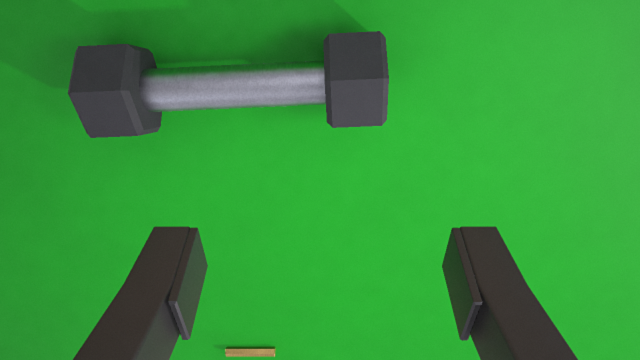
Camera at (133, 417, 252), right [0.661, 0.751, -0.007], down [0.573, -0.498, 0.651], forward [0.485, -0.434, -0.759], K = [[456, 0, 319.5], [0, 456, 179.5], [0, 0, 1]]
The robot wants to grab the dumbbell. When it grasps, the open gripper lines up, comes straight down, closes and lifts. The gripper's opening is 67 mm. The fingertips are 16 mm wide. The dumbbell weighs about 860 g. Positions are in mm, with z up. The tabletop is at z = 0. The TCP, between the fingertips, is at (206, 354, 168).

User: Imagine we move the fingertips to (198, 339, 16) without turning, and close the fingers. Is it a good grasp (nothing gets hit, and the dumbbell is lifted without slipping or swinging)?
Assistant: No.
